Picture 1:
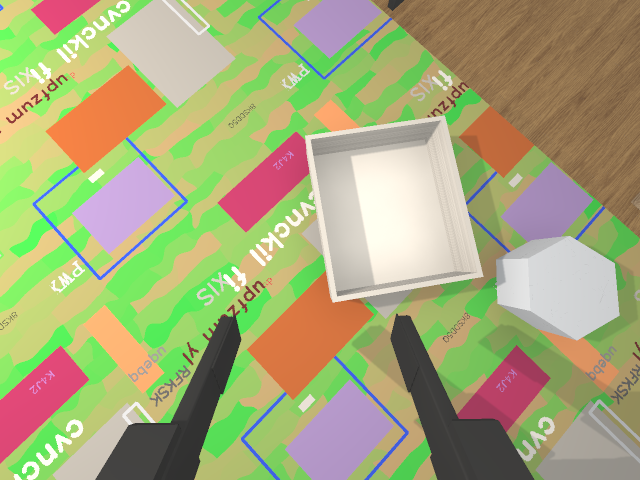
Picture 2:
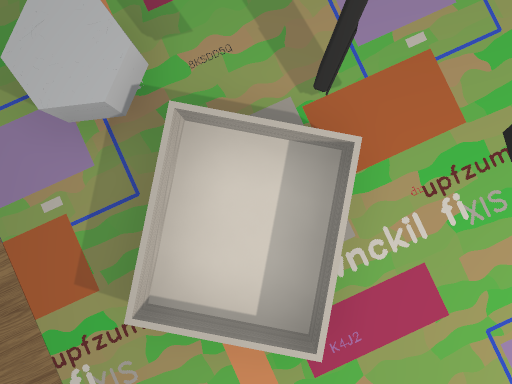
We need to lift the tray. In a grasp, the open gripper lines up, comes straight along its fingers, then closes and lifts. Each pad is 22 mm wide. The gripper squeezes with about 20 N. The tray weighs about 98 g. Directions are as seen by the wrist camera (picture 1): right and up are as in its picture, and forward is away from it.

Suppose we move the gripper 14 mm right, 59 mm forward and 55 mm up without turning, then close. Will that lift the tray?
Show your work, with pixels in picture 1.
Open fingertips: [280, 236] and [386, 236]
Their height above the table: 18 mm
Way in: clear.
The fingers overlap it by 25 mm from their tips.
Width at the pads: 8 mm
Once gripped, the pads press on it head-on.
Weight: about 98 g
Center of mass: [383, 210]
The pads can hold that.
Answer: Yes

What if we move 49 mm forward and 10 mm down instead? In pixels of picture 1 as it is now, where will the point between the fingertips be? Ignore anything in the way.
[317, 315]

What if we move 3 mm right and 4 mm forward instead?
[320, 325]

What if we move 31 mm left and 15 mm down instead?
[263, 352]
